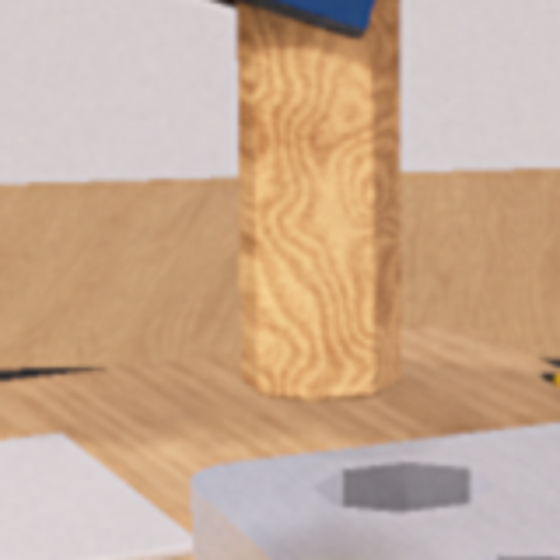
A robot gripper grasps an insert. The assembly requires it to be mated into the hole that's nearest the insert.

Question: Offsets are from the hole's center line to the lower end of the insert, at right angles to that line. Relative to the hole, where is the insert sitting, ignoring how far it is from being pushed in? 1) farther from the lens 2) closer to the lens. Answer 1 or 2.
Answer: 1
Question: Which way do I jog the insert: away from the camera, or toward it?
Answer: toward
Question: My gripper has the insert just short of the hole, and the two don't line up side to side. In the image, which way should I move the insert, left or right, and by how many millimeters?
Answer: Right, 13.4 mm
